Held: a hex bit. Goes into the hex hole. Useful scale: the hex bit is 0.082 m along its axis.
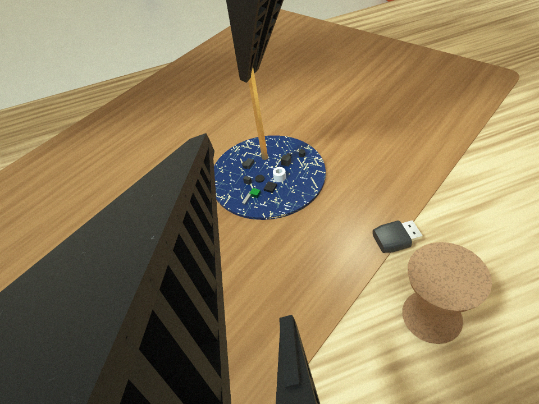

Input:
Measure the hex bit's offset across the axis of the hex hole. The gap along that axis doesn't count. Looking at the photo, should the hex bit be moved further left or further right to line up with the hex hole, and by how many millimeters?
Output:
Further right, 9 mm
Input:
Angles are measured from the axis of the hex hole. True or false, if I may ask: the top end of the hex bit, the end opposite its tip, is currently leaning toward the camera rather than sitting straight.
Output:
False
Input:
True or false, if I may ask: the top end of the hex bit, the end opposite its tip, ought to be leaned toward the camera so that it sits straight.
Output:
True
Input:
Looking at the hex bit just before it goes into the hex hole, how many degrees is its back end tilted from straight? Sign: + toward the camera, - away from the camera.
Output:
-5°
